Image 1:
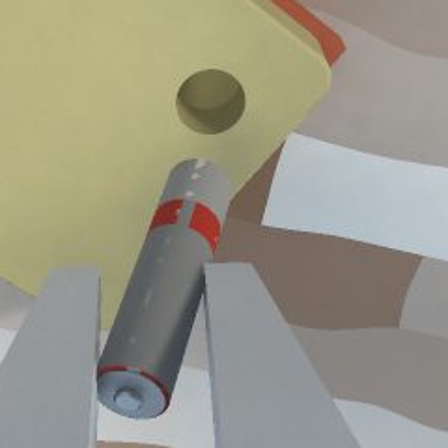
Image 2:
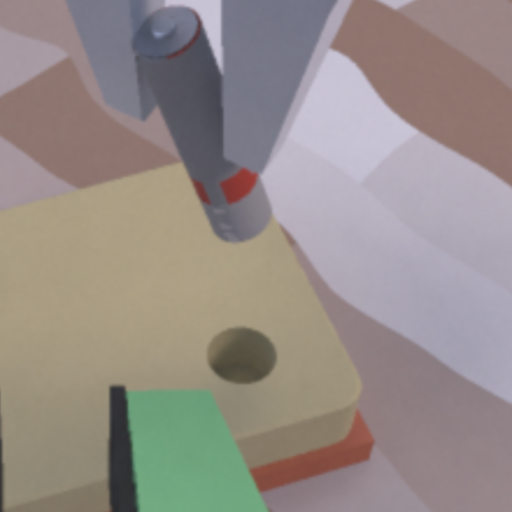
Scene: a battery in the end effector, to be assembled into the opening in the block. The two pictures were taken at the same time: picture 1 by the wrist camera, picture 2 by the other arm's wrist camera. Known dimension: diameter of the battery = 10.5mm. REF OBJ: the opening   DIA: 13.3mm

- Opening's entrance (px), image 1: x=210, y=102
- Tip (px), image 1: x=200, y=183
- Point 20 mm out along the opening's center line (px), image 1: x=218, y=148
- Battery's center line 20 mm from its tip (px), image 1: x=172, y=269
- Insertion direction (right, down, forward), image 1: [-0.02, -0.56, 0.83]
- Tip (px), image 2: x=242, y=218
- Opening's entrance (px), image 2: x=241, y=355
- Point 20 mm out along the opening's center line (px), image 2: x=250, y=289
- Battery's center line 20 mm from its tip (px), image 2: x=210, y=141
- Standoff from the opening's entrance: 35 mm
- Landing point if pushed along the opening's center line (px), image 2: x=227, y=342
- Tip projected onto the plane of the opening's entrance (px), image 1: x=190, y=97
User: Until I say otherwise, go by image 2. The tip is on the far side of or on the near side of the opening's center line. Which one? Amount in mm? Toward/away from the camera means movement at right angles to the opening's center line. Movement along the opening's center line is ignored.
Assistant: 3 mm to the far side
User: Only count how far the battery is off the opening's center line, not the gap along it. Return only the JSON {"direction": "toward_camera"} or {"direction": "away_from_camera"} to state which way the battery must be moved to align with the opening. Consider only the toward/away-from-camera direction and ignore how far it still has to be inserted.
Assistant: {"direction": "toward_camera"}
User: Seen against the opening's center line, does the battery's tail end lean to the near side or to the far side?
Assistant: Near side
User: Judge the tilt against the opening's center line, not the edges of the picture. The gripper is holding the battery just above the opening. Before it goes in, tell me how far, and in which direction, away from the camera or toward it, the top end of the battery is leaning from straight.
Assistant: 4 degrees, toward the camera
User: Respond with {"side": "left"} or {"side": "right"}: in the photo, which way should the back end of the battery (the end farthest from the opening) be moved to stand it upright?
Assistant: {"side": "right"}
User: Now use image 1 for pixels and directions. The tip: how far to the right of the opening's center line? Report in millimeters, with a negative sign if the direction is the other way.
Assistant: -4
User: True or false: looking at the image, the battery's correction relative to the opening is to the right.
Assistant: True
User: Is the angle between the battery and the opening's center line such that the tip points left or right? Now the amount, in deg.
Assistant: 17° right
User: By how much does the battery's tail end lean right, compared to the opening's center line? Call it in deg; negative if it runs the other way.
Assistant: -17
